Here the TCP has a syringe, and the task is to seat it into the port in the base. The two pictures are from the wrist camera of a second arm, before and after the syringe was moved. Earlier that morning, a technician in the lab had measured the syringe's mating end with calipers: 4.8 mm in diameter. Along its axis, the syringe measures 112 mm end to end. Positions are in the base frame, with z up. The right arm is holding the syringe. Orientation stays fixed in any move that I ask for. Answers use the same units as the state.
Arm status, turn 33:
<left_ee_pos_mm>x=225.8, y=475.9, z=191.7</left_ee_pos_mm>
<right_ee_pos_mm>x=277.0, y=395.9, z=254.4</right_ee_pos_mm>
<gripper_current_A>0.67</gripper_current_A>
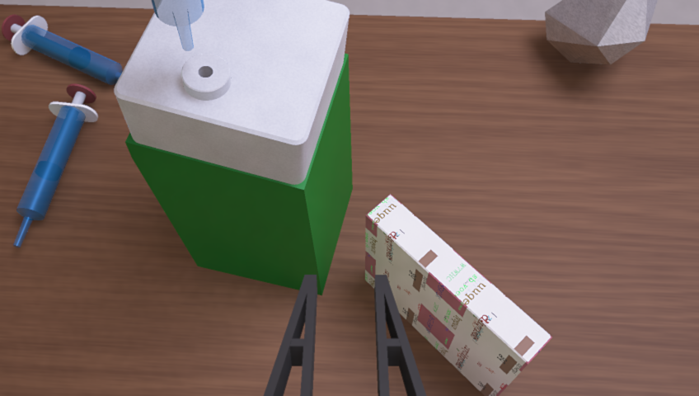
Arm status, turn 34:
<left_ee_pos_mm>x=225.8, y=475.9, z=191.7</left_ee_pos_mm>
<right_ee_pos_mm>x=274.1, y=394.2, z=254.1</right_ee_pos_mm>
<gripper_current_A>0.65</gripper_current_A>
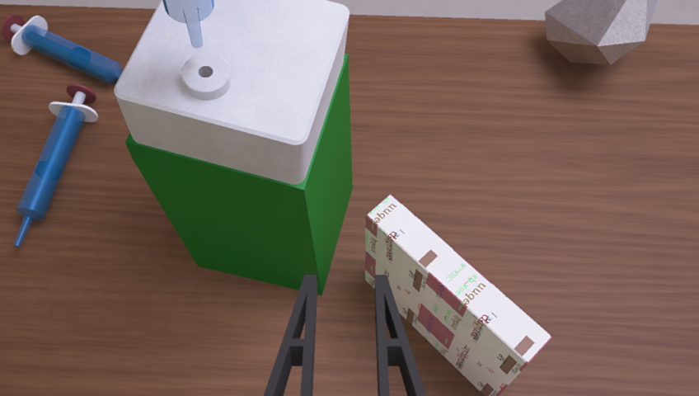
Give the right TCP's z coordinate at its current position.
254.1
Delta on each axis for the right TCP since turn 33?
x=-2.9, y=-1.7, z=-0.3
